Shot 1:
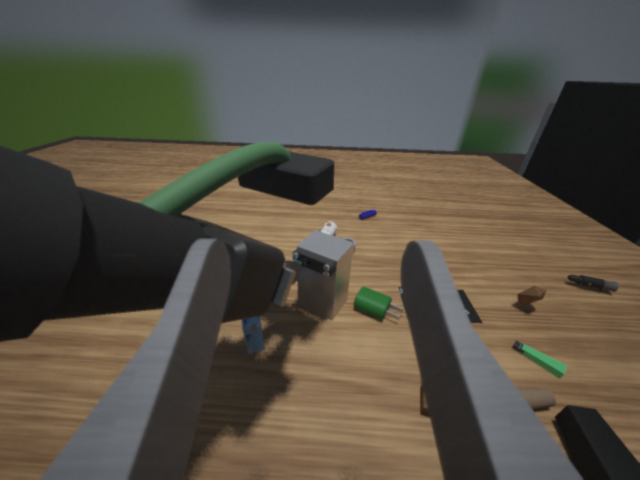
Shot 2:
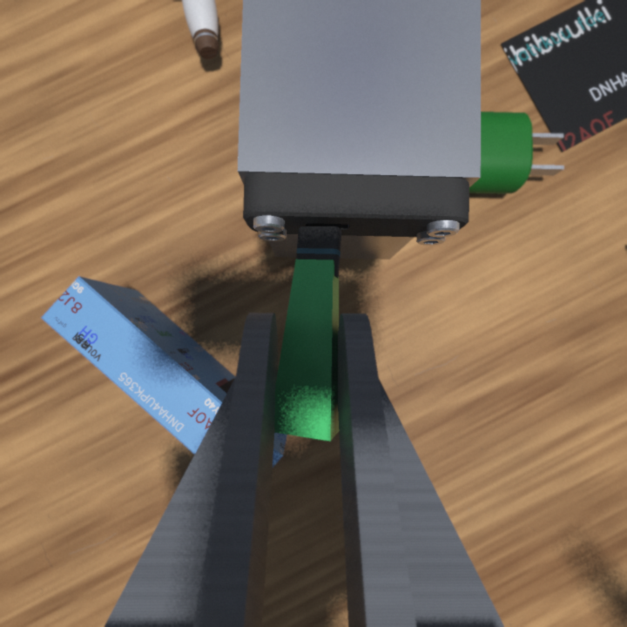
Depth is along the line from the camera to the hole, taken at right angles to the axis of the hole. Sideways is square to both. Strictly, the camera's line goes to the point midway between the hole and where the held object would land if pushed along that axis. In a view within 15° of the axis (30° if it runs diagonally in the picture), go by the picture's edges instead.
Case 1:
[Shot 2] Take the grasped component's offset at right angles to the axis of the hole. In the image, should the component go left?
No

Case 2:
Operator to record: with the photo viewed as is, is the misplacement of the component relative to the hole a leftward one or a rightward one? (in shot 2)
Leftward

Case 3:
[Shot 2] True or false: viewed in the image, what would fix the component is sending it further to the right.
True

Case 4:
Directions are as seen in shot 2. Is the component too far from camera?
No

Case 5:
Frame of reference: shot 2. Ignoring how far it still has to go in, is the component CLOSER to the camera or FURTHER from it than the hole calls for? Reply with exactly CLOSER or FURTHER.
CLOSER

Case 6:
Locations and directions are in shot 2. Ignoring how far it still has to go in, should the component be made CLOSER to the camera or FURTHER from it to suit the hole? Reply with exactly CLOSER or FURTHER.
FURTHER

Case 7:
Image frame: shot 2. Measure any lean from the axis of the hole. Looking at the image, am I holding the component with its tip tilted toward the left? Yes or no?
No
